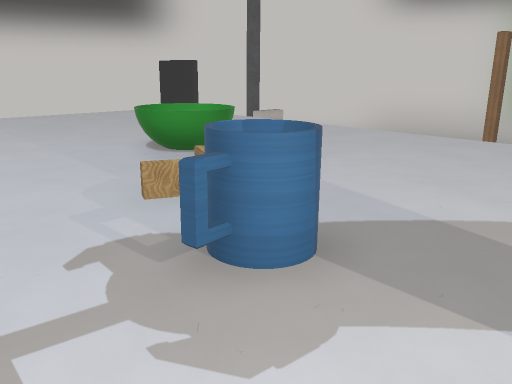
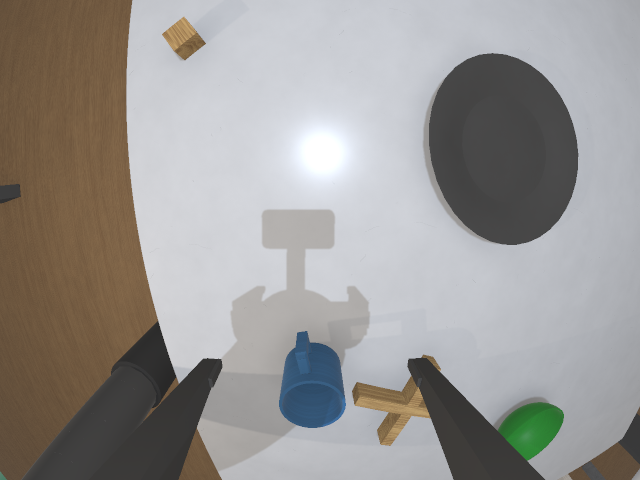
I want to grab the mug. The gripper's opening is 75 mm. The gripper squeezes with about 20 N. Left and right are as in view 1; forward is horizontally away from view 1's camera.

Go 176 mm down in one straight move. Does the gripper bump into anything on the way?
No
